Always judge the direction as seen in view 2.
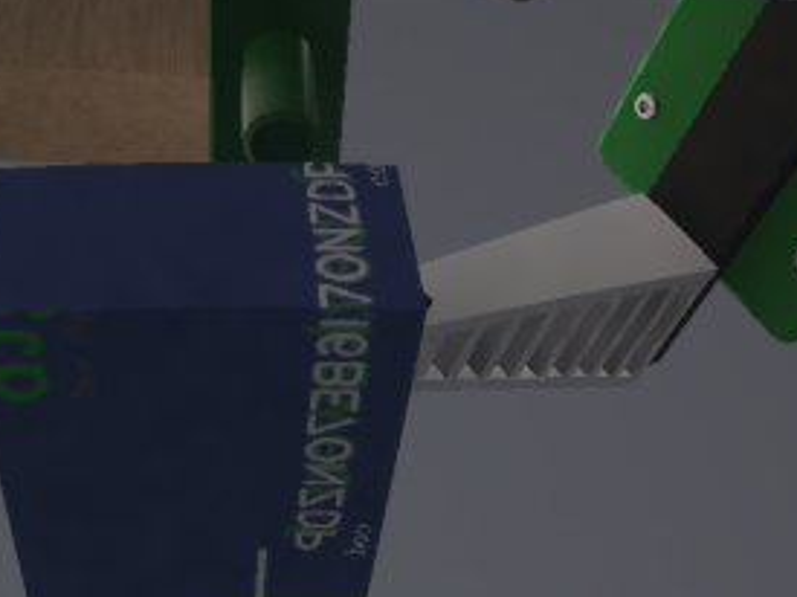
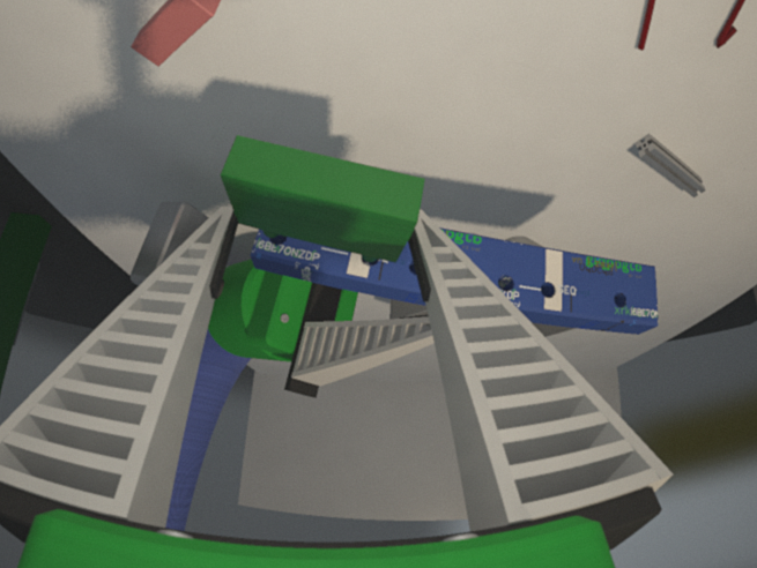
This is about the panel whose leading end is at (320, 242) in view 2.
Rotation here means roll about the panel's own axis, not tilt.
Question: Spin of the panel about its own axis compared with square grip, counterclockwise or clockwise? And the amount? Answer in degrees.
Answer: 14 deg clockwise
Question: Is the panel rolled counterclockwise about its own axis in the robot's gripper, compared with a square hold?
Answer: no
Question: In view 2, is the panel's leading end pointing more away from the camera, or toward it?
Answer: away
